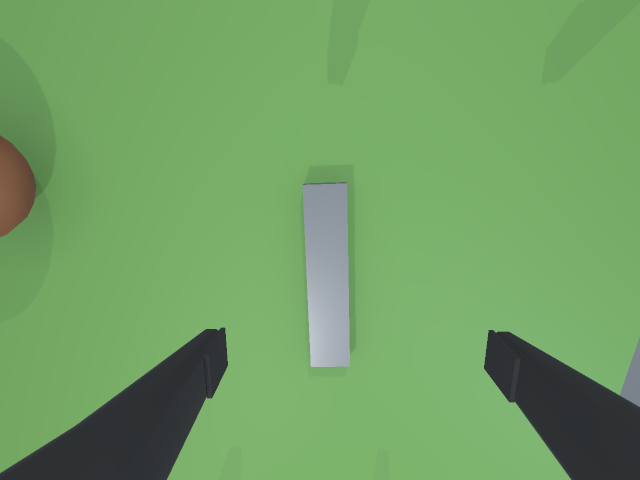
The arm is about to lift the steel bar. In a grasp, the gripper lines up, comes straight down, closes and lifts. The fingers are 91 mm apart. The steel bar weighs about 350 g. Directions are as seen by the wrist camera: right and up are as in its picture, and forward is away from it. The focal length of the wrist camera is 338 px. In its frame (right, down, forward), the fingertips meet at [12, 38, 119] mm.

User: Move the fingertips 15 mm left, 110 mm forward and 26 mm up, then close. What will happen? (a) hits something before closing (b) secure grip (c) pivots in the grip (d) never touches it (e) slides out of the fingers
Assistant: b

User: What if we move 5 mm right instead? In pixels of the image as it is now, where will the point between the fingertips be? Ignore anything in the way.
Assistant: [369, 347]

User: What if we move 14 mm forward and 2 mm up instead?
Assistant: [351, 330]
